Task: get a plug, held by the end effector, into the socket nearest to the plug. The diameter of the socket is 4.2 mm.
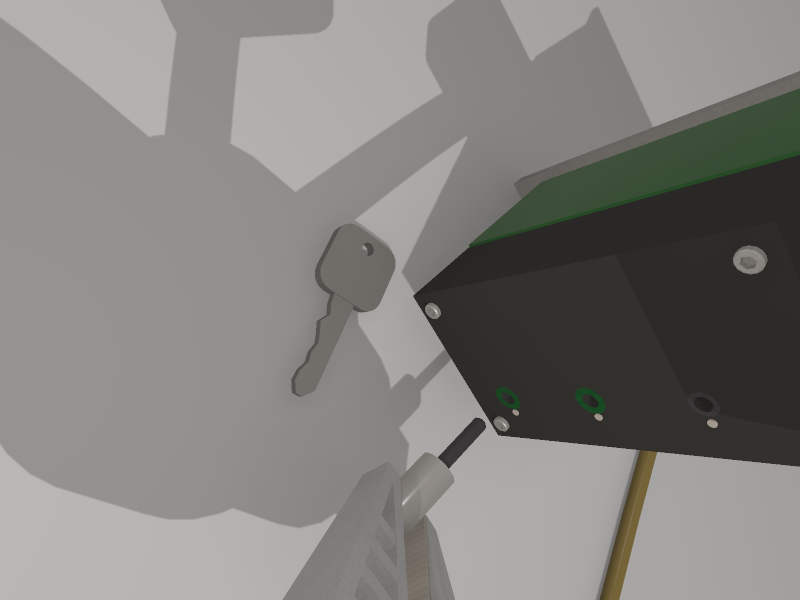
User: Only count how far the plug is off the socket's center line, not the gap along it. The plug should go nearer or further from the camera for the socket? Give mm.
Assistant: Further, 1.5 mm.
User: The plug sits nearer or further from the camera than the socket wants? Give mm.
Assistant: Nearer, 1.5 mm.
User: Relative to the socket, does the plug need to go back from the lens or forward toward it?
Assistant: Back from the lens, 1.5 mm.
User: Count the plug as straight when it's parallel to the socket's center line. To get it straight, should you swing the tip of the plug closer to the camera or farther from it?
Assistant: farther
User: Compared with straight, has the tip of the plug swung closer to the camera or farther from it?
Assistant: closer
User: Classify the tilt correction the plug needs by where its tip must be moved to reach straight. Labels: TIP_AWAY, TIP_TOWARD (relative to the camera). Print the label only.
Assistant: TIP_AWAY
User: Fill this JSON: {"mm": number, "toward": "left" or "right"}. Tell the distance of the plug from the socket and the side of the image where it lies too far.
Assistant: {"mm": 1.2, "toward": "left"}
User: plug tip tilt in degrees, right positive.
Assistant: 2
